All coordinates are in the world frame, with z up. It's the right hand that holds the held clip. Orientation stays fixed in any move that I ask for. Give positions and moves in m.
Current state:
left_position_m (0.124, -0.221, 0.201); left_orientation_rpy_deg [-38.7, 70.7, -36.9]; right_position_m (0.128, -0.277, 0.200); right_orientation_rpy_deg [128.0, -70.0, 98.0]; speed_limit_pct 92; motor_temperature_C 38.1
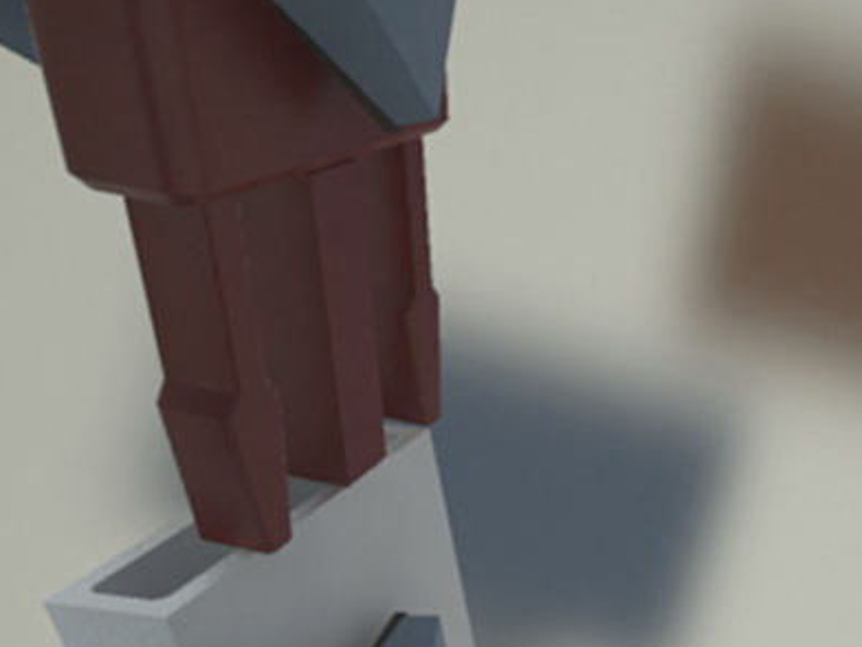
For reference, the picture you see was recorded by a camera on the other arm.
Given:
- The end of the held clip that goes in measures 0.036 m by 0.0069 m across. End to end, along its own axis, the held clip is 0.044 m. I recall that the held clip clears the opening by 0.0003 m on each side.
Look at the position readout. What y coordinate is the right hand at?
-0.277 m
